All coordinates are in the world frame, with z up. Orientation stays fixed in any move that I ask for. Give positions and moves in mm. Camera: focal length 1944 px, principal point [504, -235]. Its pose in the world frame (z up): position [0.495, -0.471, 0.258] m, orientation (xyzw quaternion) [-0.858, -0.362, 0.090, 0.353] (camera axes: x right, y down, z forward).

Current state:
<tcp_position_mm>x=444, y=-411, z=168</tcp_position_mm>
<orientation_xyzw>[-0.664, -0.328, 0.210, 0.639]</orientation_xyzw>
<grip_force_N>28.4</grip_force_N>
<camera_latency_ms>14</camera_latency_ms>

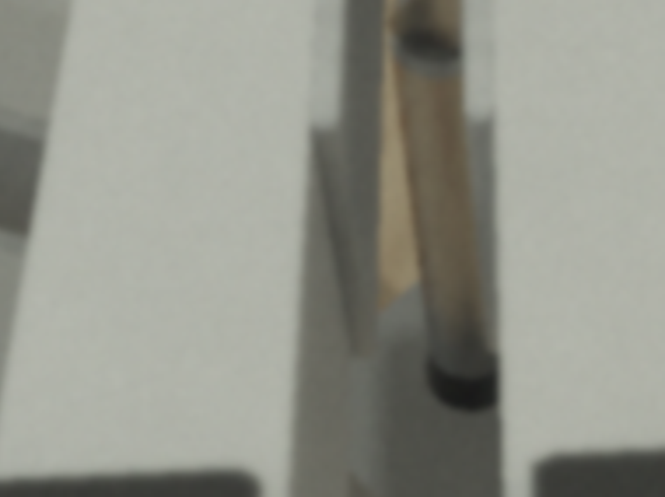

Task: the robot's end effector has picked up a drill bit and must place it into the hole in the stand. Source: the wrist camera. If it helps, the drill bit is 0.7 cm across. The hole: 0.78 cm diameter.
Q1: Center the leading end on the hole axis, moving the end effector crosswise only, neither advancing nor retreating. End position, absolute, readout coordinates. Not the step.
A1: x=443, y=-410, z=168
